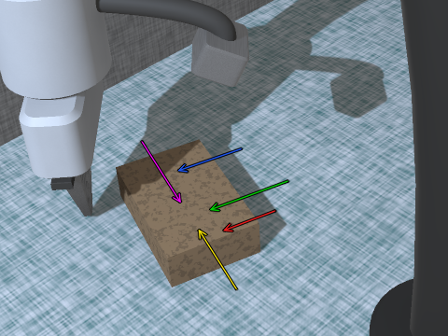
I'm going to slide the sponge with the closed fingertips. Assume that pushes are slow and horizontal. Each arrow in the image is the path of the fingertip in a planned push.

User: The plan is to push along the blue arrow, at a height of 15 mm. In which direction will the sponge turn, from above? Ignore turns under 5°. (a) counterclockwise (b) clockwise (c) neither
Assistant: a
